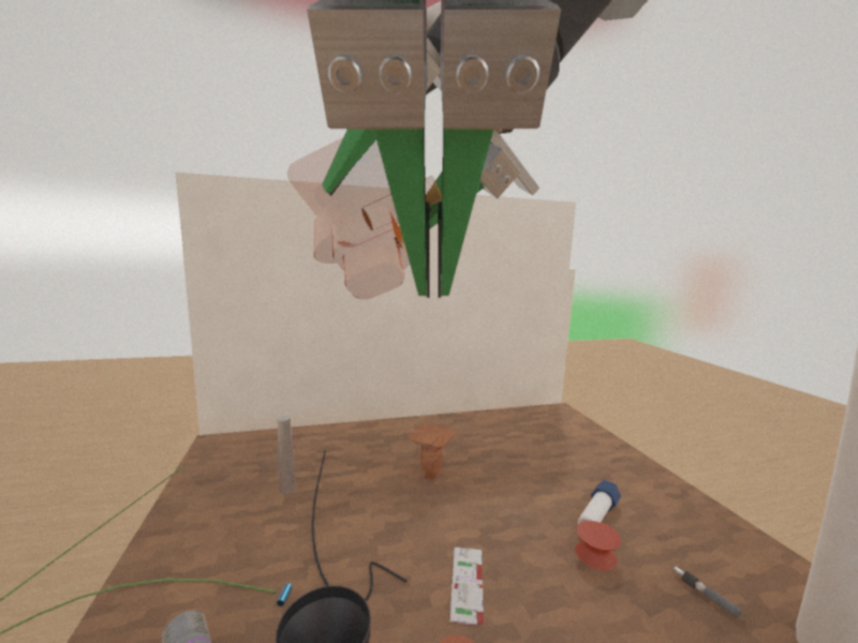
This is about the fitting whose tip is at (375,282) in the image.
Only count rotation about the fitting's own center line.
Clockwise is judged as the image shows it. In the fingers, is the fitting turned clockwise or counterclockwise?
Clockwise
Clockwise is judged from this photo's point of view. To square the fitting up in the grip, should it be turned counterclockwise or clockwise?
Counterclockwise
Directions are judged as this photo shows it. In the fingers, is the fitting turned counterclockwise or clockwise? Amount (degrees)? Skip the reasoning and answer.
Clockwise, 20 deg
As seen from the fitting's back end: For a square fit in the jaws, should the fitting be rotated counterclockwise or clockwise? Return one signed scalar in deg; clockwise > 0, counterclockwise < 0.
20
